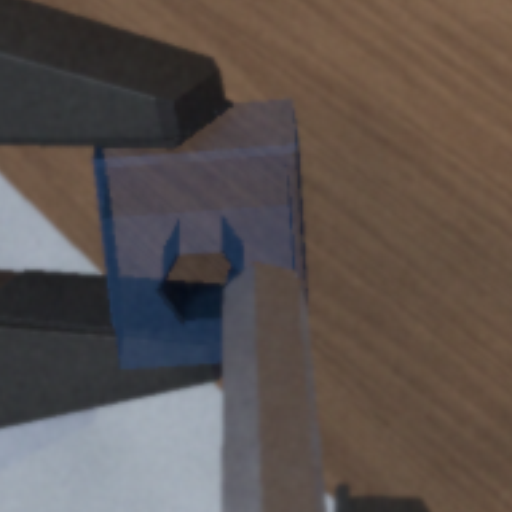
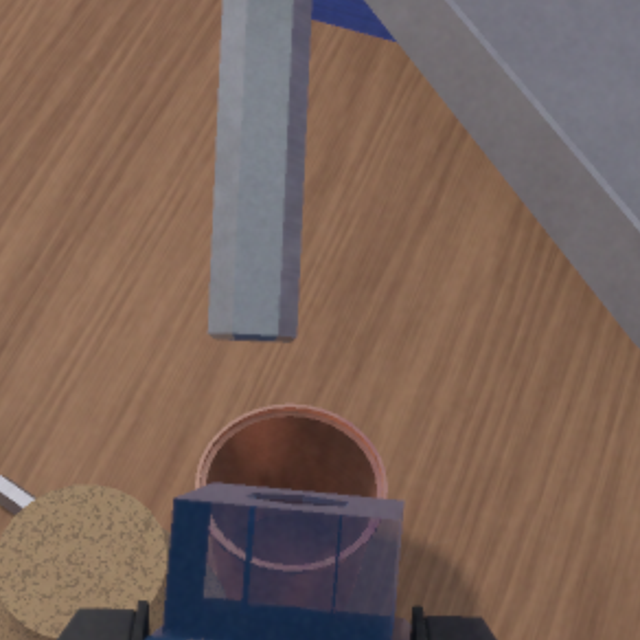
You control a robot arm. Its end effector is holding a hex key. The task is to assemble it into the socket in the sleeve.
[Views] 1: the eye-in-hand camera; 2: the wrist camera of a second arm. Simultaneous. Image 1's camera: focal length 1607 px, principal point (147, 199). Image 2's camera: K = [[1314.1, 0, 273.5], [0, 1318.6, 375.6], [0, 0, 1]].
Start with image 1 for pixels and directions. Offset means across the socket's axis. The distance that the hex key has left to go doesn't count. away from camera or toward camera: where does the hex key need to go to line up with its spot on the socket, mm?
away from camera, 6.1 mm
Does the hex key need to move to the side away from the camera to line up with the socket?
Yes
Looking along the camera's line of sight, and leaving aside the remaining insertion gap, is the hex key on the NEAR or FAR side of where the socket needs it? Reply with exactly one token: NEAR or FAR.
NEAR
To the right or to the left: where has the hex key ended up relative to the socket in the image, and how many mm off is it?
To the right, 6.0 mm
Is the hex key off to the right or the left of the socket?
It's off to the right.
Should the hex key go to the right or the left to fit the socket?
It should go to the left.
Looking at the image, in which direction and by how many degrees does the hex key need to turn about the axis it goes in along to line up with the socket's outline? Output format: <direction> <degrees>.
counterclockwise 18.3
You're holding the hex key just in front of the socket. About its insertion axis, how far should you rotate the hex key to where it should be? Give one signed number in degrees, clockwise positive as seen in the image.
-18.3°
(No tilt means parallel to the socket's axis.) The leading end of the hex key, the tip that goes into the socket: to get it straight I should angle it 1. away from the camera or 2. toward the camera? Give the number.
2
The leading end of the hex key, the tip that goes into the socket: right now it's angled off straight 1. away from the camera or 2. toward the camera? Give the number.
1
